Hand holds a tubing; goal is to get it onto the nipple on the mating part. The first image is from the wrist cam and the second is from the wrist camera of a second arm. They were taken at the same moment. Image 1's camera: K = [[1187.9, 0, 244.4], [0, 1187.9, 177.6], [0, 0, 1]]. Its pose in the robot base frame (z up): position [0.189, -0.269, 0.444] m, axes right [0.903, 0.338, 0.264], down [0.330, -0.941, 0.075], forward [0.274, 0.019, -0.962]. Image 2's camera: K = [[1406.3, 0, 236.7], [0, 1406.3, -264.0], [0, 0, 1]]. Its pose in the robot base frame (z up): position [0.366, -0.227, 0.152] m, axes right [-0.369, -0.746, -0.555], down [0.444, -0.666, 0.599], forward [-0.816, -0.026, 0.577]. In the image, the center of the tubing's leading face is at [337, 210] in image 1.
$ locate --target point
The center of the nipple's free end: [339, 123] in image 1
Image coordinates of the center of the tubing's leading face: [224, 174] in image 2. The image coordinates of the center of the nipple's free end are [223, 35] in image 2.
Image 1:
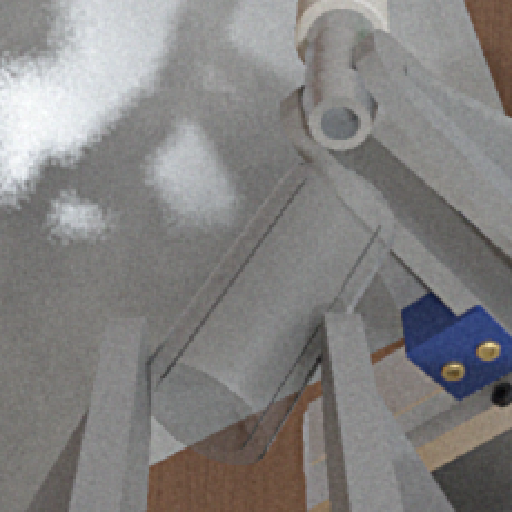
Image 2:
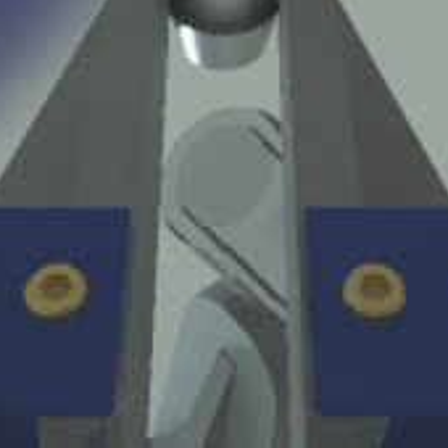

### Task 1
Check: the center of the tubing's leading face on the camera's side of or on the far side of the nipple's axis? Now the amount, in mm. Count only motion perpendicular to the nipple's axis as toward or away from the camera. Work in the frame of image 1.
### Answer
camera's side, 0.1 mm
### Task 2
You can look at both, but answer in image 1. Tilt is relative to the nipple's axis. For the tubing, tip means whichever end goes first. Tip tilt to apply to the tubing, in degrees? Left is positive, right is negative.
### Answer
+24°
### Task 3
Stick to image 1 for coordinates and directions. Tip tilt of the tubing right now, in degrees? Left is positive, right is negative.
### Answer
-24°
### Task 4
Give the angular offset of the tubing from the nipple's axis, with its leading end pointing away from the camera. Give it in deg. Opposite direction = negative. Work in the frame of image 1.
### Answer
-11
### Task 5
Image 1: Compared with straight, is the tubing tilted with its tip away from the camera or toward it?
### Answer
It's tilted with its tip toward the camera.
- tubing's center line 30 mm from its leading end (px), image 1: [237, 359]
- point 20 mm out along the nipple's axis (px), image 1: [338, 192]
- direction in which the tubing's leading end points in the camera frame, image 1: [0.48, -0.62, 0.63]
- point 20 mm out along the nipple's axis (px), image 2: [224, 149]
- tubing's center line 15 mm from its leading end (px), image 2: [273, 225]
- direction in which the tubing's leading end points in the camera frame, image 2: [-0.42, -0.64, -0.65]
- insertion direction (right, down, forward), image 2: [0.00, -0.81, -0.59]
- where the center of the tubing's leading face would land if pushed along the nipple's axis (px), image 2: [223, 35]
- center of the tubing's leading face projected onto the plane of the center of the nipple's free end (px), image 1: [339, 123]
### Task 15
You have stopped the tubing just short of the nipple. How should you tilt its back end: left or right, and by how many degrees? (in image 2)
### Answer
Left, 25°
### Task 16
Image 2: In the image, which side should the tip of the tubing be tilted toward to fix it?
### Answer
Right
